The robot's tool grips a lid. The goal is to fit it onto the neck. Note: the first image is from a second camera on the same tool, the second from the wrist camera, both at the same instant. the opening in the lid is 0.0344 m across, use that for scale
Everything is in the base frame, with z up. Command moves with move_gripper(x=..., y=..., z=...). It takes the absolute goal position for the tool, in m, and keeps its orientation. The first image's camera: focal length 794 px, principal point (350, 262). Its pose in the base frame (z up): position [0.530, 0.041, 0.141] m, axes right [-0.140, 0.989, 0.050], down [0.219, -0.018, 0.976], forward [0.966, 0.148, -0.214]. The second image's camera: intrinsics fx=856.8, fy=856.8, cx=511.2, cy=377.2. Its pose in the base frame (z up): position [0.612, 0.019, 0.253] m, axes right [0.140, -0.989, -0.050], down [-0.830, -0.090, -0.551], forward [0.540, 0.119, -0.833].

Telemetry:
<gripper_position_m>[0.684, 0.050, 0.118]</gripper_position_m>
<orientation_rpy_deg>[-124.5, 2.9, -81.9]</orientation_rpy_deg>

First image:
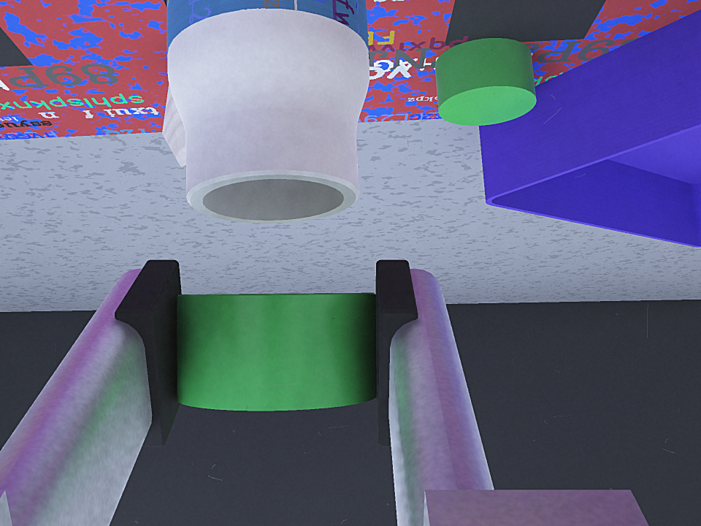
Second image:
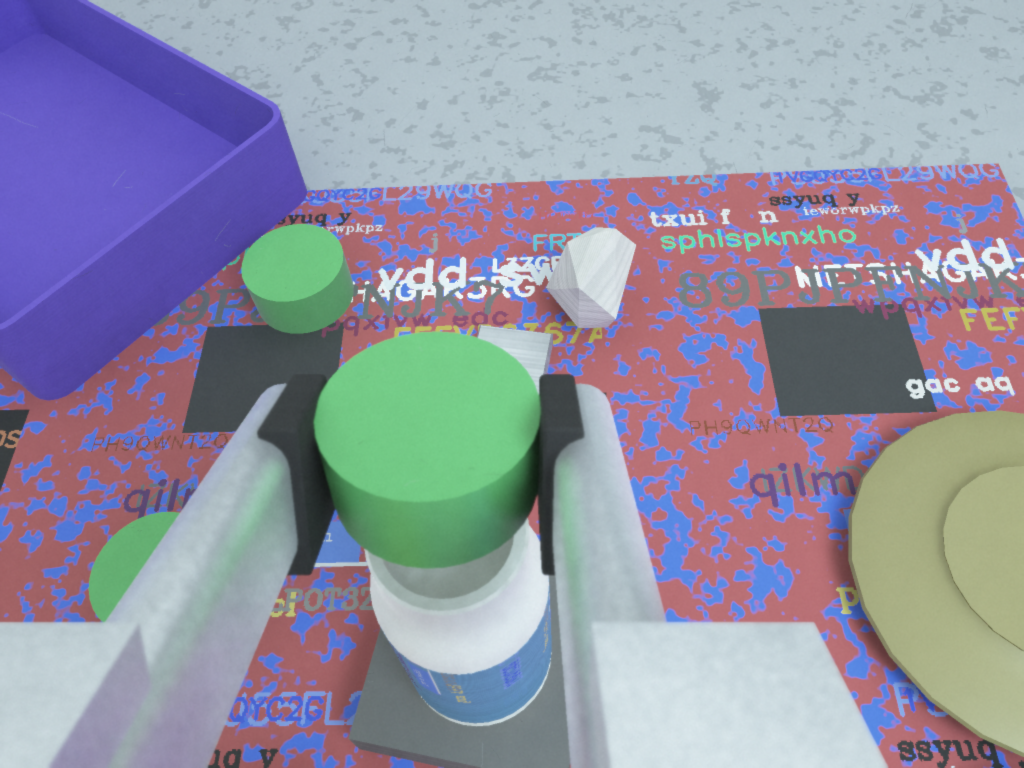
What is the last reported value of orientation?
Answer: [-124.5, 2.9, -81.9]
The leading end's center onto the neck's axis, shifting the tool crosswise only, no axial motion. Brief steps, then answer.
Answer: Now at [0.684, 0.050, 0.118]
Move by [-0.003, 0.000, 0.000]
x: 0.684 - 0.003 = 0.681
y: 0.050 + 0.000 = 0.050
z: 0.118 + 0.000 = 0.118
Answer: move_gripper(x=0.681, y=0.050, z=0.118)
